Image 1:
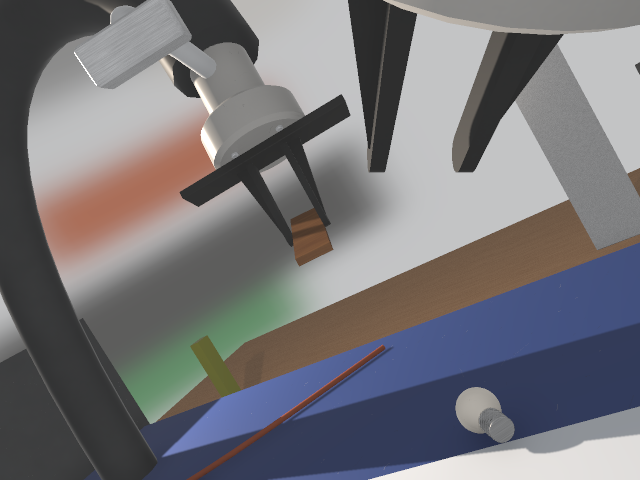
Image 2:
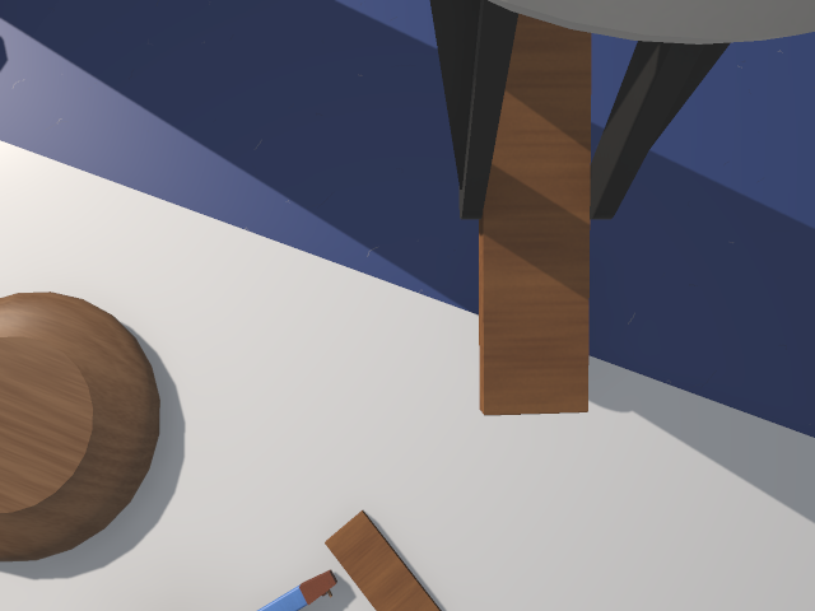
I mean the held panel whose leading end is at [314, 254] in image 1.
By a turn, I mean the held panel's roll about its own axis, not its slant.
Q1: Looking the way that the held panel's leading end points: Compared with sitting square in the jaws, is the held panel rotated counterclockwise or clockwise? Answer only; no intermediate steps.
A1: Counterclockwise

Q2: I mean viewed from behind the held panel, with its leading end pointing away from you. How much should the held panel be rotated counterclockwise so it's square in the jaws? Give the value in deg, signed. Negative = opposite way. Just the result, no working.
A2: -4

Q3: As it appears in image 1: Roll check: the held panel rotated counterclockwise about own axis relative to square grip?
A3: No
